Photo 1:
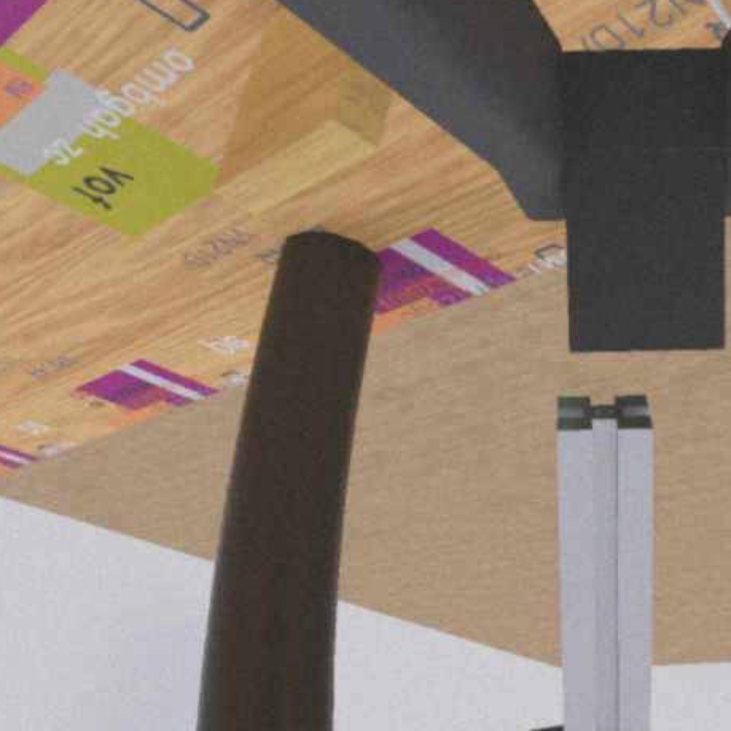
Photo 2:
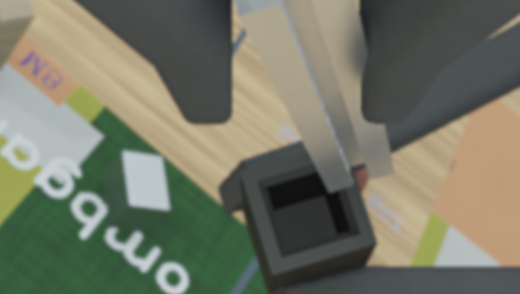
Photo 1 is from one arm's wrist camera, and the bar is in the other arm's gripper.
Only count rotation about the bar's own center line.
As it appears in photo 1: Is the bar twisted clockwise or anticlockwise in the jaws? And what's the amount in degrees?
14.7° clockwise
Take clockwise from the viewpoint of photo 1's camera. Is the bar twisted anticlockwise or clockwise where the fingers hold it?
clockwise
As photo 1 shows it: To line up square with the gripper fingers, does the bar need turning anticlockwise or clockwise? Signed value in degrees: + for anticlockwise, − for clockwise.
14.7
